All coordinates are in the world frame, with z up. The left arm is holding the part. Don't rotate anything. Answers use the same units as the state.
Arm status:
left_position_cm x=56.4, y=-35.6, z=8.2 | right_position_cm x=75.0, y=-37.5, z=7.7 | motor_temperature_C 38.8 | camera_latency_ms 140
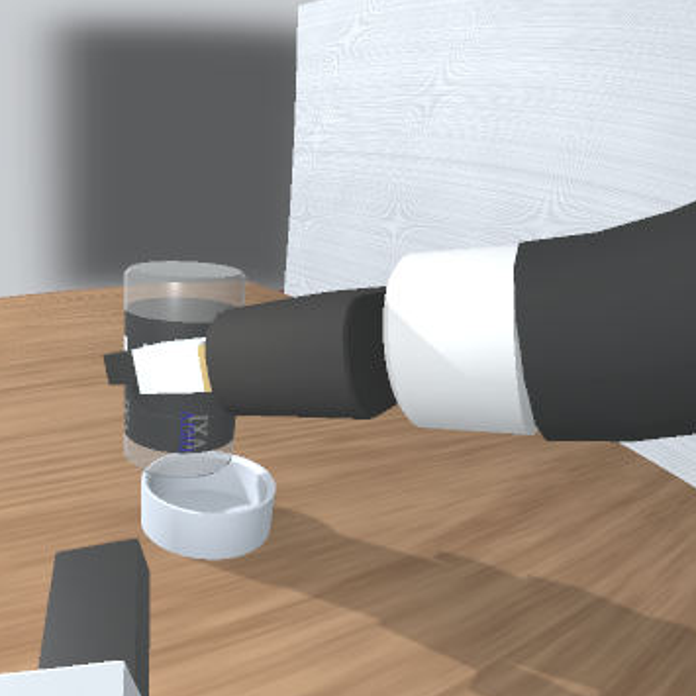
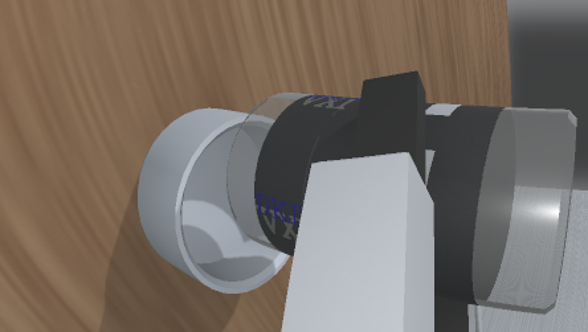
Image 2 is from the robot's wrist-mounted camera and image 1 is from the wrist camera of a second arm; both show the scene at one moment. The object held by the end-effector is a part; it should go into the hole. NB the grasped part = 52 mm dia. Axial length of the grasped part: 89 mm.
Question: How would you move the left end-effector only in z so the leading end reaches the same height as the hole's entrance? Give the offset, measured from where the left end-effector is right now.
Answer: x=0.0, y=0.0, z=-1.1

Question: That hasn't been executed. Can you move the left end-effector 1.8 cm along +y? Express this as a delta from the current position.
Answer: x=0.0, y=1.8, z=0.0

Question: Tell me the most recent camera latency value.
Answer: 140 ms
